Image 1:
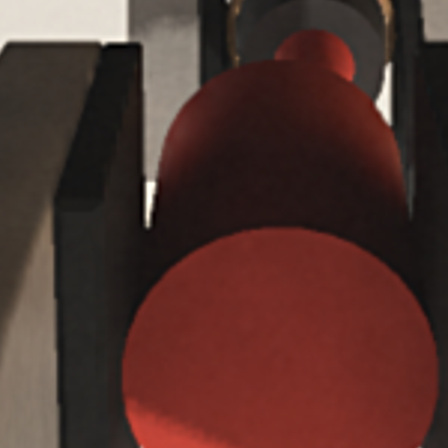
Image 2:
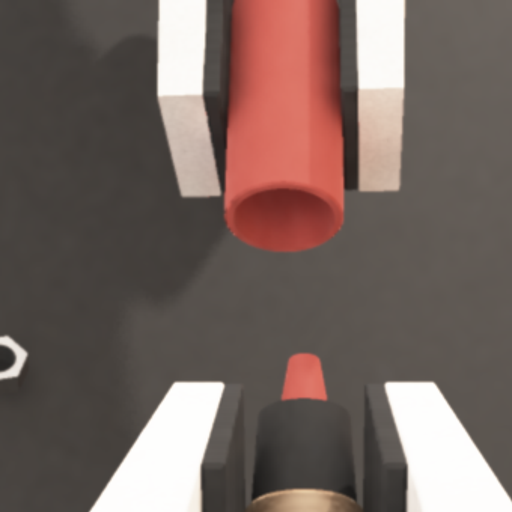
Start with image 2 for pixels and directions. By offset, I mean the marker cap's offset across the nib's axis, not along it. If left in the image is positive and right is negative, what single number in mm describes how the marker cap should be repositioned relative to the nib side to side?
-2.8 mm
